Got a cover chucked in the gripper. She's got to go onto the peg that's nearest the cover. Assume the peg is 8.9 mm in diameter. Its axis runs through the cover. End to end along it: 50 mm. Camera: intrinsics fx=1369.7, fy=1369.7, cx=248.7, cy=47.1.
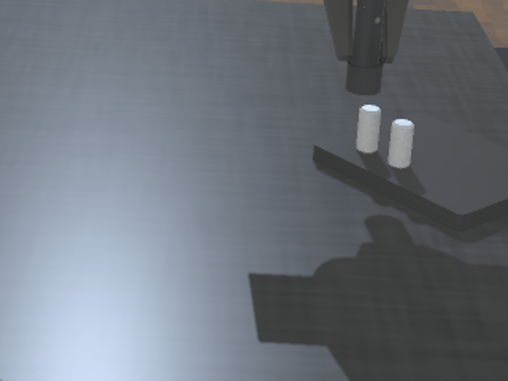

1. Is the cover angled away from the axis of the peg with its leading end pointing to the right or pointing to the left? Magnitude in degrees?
0°

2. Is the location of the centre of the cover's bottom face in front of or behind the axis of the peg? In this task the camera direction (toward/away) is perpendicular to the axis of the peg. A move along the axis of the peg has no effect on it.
in front
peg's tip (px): (370, 108)
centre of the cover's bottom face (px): (363, 89)
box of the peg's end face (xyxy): [362, 105, 379, 111]
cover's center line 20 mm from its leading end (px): (367, 42)
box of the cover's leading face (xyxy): [345, 82, 381, 95]
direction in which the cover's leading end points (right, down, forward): [-0.05, 0.94, 0.33]
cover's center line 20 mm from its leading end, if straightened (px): (367, 42)
